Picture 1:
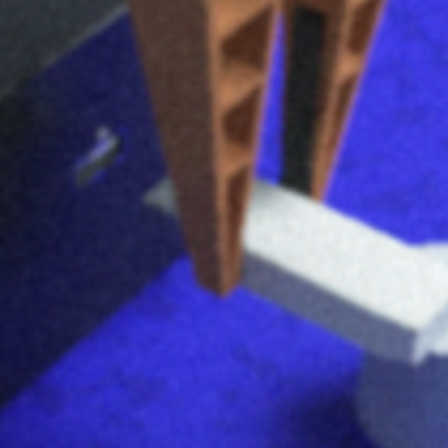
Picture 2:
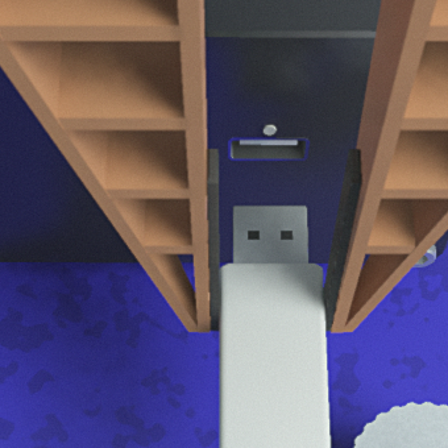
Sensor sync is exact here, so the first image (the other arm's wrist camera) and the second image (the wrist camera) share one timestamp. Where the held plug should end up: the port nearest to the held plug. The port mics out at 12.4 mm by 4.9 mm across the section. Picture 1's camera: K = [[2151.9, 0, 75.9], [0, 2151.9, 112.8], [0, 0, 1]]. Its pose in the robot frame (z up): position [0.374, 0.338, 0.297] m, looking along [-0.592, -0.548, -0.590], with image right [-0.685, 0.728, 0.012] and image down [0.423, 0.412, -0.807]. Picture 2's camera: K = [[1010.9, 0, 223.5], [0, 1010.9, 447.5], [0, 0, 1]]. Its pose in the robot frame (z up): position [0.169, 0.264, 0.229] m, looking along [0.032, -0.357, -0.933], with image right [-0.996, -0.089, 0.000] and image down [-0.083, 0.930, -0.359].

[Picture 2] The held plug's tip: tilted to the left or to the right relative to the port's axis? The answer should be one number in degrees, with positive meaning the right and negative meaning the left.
0
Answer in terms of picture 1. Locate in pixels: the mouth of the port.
(100, 159)
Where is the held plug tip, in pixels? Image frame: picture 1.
(164, 190)
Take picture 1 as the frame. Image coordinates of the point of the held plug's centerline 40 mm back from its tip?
(382, 296)
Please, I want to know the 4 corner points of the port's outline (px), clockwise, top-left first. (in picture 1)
(76, 166), (124, 129), (123, 154), (75, 190)
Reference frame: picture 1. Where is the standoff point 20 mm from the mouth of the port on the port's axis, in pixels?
(201, 209)
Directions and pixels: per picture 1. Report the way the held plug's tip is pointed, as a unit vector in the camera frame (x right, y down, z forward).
[-0.79, -0.37, 0.49]
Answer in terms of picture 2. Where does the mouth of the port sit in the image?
(268, 149)
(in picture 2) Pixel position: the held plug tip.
(269, 213)
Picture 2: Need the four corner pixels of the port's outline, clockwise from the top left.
(231, 139), (306, 140), (304, 158), (231, 158)
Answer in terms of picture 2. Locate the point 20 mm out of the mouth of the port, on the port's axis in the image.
(269, 251)
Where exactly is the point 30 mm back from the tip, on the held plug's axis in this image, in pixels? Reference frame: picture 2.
(272, 379)
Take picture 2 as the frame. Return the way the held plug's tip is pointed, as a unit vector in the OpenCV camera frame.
[0.00, -0.93, 0.36]
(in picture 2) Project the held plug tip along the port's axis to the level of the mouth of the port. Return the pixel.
(268, 149)
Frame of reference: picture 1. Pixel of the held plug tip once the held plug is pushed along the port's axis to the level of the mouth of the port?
(100, 159)
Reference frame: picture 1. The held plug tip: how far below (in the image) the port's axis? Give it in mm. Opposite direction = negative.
-0.1
